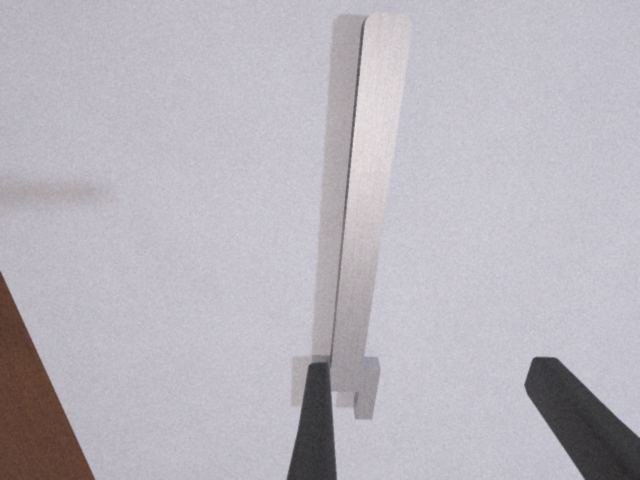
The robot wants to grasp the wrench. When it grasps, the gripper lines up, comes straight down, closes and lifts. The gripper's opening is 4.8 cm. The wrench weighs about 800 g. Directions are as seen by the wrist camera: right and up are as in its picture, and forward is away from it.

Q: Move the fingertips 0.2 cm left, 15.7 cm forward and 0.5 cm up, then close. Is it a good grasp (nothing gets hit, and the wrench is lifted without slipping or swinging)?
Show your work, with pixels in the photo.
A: Open fingertips: (320, 281) and (391, 280)
Their height above the table: 0.7 cm
Way in: clear.
The fingers overlap it by 0.7 cm from their tips.
Width at the pads: 2.3 cm
Once gripped, the pads press on it head-on.
Weight: about 800 g
Center of mass: (355, 279), 0.1 cm horizontally from the middle of where it's gripped
The pads can hold that.
Answer: Yes

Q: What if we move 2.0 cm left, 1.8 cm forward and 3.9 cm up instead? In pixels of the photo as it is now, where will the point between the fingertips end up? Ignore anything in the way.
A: (342, 218)

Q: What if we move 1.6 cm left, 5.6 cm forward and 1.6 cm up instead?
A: (345, 280)

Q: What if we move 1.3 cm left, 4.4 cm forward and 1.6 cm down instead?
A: (356, 373)

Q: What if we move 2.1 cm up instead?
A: (429, 285)
